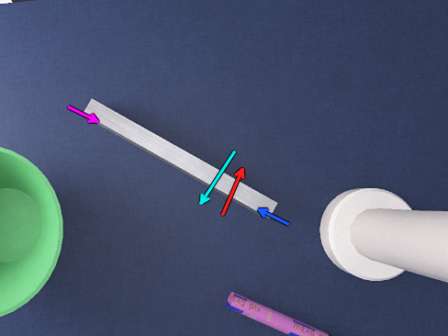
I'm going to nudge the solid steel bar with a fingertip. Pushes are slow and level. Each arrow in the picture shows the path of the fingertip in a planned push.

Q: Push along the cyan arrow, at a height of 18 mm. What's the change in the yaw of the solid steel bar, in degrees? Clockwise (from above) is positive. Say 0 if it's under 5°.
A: 22
